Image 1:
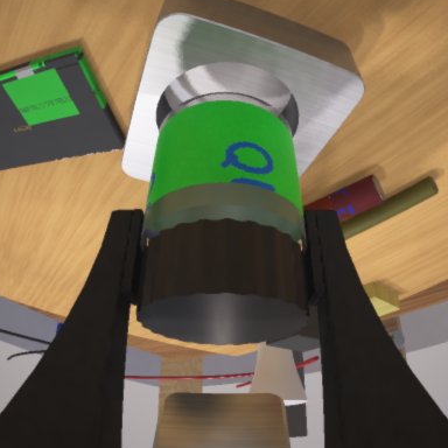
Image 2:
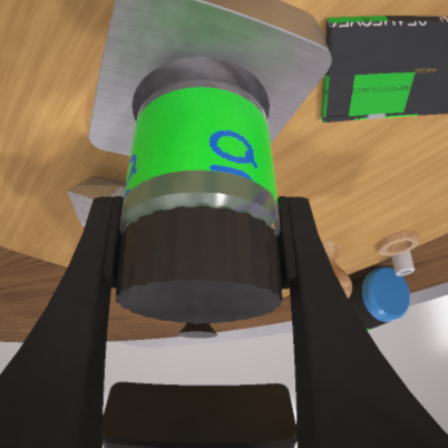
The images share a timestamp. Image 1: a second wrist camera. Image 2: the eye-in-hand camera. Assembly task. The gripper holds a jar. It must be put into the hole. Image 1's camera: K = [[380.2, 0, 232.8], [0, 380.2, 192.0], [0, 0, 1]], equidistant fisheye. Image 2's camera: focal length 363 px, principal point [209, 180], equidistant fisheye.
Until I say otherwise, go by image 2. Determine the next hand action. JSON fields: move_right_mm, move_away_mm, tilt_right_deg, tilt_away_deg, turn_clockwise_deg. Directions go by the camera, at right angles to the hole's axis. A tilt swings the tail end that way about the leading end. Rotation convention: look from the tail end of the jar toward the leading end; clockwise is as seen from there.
{"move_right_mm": -0.4, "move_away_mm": 1.0, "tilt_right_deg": 0, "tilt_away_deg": 0, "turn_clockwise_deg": 0}
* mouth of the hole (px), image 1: [227, 122]
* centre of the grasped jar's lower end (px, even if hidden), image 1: [225, 139]
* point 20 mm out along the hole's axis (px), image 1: [226, 188]
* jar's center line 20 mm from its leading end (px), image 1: [224, 210]
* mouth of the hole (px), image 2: [200, 112]
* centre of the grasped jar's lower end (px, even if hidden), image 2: [201, 123]
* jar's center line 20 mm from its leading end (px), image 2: [200, 194]
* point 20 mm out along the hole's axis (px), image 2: [199, 178]
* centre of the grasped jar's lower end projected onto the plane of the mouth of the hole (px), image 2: [202, 109]
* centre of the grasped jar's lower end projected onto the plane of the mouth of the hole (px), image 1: [225, 125]
